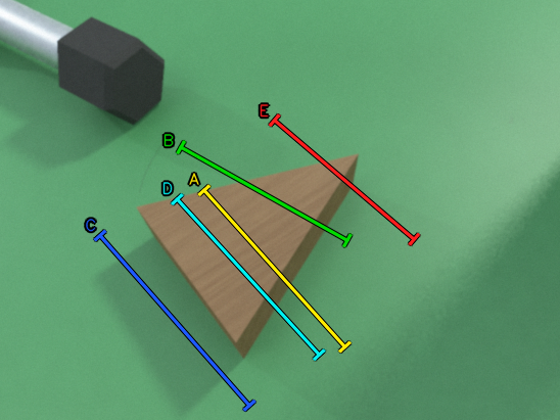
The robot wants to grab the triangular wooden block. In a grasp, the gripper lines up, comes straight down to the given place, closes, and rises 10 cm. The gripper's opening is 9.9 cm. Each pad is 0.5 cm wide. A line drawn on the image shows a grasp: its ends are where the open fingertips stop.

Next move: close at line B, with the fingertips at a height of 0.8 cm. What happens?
It's held firmly, and lifts cleanly.
